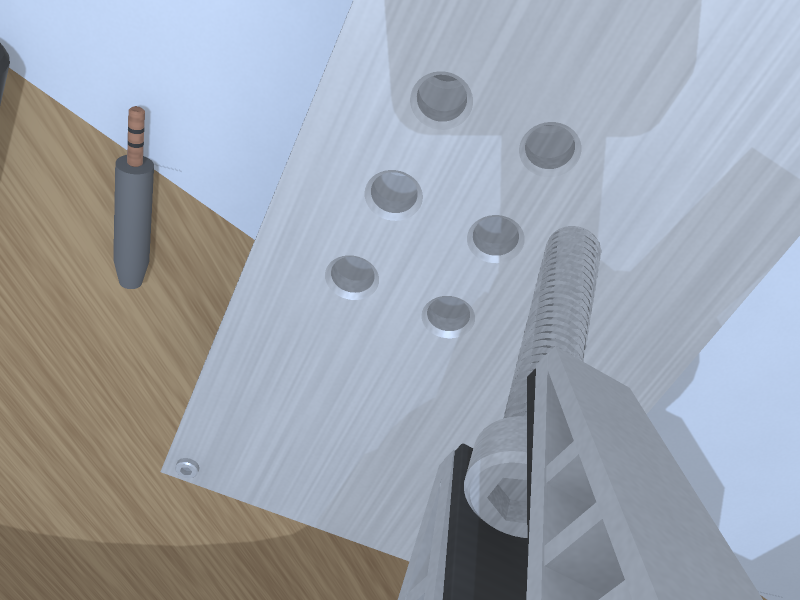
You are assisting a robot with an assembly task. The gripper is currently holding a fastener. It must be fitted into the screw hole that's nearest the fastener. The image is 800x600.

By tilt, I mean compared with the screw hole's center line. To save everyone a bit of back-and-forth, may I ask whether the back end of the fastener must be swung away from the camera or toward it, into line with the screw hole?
Away
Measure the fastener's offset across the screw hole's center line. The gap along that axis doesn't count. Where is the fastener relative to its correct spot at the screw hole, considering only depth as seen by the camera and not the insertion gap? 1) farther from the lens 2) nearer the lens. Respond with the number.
2
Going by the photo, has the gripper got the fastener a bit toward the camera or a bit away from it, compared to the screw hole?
A bit toward the camera, 3.1 mm.
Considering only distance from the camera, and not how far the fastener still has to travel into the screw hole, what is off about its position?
It is too close to the camera
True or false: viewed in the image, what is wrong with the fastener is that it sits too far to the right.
True
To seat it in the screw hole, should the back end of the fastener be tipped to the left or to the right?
right
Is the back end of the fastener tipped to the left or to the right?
left
